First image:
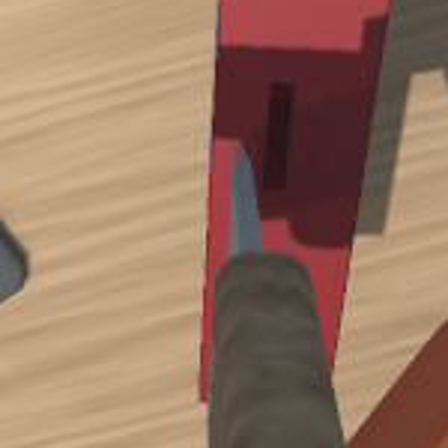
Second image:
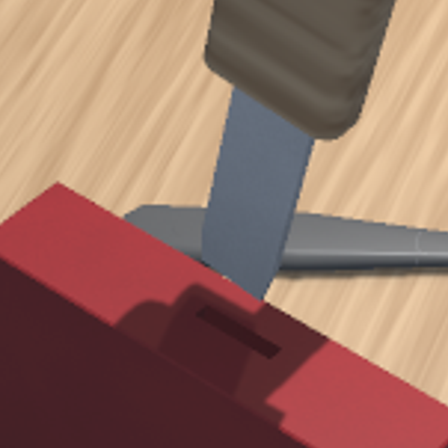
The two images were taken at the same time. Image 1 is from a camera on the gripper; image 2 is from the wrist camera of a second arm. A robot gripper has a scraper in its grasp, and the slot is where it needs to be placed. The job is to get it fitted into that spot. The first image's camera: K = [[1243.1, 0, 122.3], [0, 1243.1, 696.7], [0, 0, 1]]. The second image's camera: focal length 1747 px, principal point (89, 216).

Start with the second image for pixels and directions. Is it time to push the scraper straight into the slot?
No. Swing the scraper's back end 4° to the left and 9° further from the camera, pivoting on its tip. Shift the scraper 1.9 mm to the right and 7.0 mm nearer to the camera. Then guide it straight in.
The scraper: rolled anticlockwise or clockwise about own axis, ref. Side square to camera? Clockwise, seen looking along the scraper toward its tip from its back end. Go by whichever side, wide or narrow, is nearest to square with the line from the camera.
clockwise
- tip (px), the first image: (236, 191)
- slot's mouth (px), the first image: (278, 138)
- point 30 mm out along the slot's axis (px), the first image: (268, 265)
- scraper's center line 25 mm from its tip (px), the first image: (246, 271)
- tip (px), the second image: (232, 278)
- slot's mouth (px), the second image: (238, 331)
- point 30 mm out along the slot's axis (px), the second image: (256, 188)
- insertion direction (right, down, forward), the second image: [-0.03, 0.75, 0.67]
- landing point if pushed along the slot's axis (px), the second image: (230, 299)
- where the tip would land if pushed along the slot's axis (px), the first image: (238, 173)
